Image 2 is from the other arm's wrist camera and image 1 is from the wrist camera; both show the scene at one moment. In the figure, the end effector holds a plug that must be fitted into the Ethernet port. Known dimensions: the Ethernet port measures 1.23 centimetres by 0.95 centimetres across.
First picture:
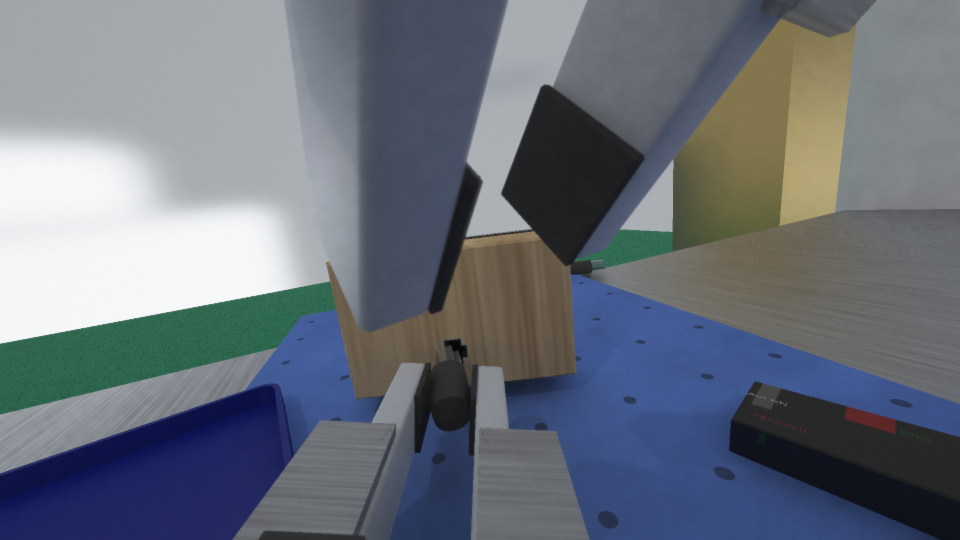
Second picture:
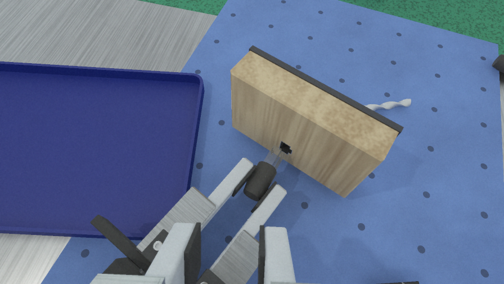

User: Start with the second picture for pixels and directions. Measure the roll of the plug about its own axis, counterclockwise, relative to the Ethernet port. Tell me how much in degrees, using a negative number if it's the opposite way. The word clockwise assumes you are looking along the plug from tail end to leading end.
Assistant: +9
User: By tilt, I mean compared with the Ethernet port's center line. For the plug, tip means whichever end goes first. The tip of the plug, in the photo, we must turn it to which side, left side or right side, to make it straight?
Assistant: right
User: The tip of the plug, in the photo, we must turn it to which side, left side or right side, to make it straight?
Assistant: right
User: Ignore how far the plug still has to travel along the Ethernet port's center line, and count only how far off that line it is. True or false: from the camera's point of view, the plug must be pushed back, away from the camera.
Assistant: False
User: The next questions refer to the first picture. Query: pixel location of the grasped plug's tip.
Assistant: [447, 359]
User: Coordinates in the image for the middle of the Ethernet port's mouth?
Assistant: [454, 352]
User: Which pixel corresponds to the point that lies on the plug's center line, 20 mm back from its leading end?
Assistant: [449, 383]
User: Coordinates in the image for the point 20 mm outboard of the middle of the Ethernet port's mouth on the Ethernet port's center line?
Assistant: [451, 375]
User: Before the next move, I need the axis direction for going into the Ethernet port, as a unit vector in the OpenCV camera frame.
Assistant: [-0.02, -0.21, 0.98]
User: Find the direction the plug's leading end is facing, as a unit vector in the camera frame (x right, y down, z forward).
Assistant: [-0.12, -0.21, 0.97]
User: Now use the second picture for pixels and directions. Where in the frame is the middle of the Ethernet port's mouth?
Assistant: [284, 147]
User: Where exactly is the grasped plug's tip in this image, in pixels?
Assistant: [277, 150]
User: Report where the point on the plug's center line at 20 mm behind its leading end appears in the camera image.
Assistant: [264, 173]
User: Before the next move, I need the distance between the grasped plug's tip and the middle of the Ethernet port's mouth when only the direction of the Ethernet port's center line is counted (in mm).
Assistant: 5
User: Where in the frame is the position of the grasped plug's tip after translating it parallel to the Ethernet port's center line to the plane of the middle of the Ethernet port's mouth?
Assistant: [281, 146]
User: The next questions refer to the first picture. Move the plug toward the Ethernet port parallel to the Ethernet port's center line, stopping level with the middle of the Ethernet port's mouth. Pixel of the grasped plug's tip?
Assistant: [448, 354]
